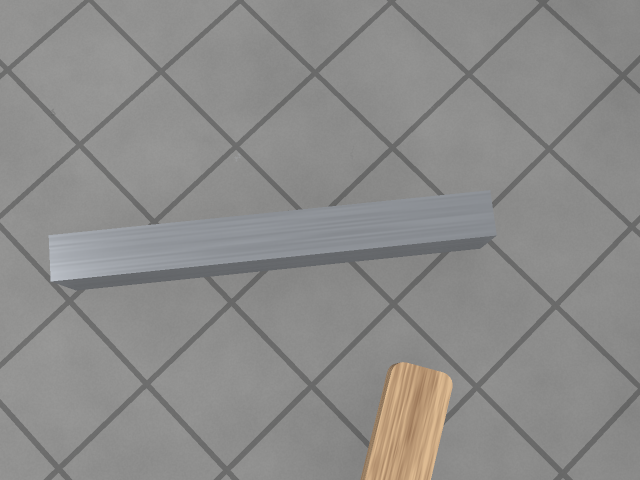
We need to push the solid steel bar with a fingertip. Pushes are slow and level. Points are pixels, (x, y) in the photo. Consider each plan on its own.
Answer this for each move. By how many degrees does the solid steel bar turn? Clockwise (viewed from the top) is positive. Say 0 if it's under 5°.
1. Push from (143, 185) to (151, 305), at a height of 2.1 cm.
-22
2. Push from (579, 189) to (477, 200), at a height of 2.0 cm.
0
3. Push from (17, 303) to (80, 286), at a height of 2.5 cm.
0
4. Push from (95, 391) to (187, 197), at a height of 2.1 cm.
24
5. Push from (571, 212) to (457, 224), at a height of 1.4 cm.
0
